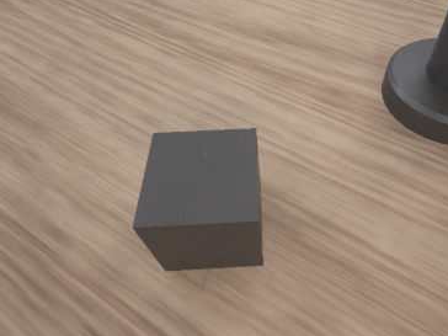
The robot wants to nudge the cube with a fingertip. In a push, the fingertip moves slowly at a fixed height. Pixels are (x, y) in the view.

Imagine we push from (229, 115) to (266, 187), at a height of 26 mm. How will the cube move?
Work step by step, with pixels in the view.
In the view, it goes mostly down.
The center of mass is at (209, 201).
The push's line passes right of the center of mass.
Pushing down, right of the center of mass, turns it clockwise.
Answer: It slides, and turns clockwise by about 40° (seen from above).
